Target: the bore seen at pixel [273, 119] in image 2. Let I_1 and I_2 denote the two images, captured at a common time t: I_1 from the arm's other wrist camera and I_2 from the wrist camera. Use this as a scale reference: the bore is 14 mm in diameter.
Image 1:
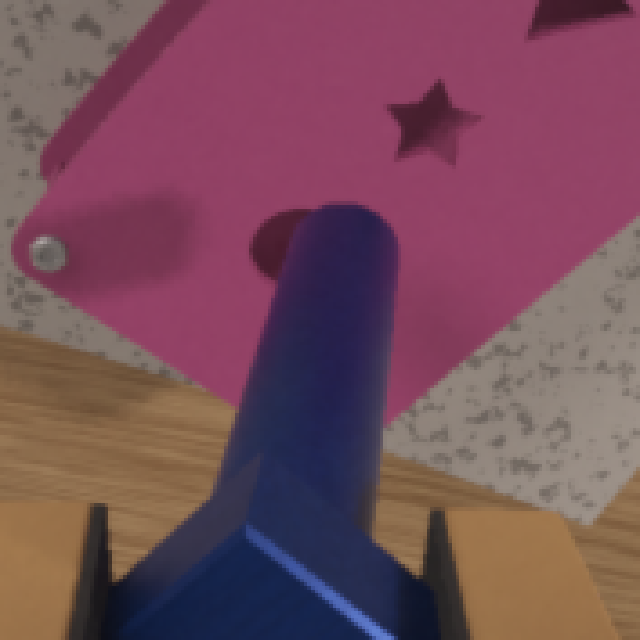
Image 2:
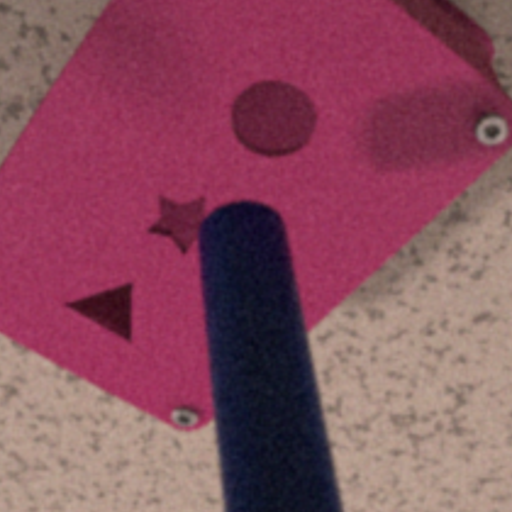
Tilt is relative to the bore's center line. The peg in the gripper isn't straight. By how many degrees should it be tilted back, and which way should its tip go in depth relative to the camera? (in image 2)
4°, tip away from the camera
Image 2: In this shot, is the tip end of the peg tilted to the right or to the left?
It's tilted to the left.
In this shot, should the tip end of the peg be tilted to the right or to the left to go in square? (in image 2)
It should be tilted to the right.
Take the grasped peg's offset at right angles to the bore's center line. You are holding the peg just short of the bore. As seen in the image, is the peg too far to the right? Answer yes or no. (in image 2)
No
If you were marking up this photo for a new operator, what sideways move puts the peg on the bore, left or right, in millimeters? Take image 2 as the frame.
Right, 2 mm
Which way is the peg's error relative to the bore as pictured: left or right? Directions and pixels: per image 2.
Left
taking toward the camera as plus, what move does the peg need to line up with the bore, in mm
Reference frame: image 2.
+10 mm
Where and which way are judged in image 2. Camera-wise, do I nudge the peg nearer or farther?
nearer
